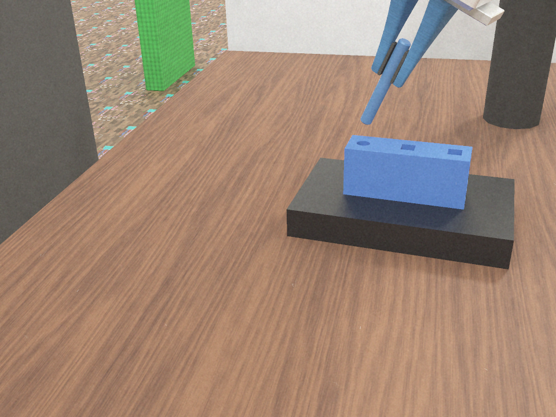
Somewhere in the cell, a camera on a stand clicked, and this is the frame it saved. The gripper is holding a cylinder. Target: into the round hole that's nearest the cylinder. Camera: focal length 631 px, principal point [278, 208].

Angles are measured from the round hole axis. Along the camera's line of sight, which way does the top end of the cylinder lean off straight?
Toward the camera

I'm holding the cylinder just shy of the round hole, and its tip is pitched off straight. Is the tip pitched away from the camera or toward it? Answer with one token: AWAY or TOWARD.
AWAY

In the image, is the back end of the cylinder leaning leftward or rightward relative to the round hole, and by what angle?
Rightward, 21°

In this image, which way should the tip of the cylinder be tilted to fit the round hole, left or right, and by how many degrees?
Right, 21 degrees

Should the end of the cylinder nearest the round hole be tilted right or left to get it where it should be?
right
